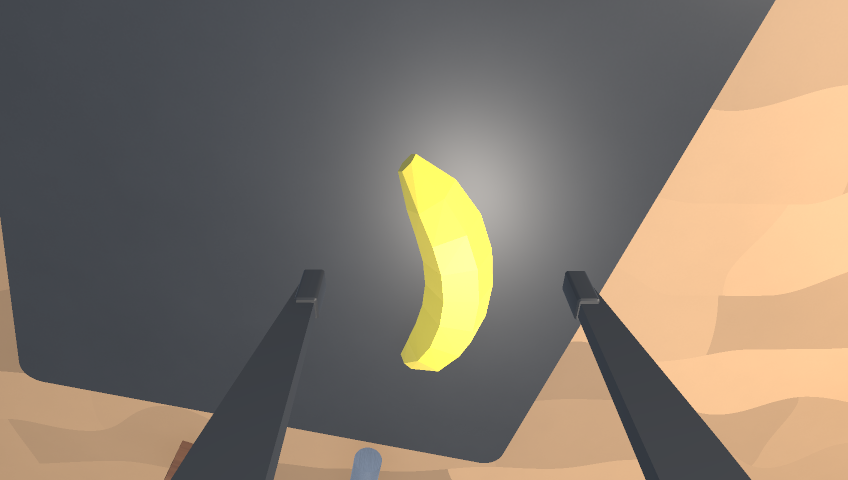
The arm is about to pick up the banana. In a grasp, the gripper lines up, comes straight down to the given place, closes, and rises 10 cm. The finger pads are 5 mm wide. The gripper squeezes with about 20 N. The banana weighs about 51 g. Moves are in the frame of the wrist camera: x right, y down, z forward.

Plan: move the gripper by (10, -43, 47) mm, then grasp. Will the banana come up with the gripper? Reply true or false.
false
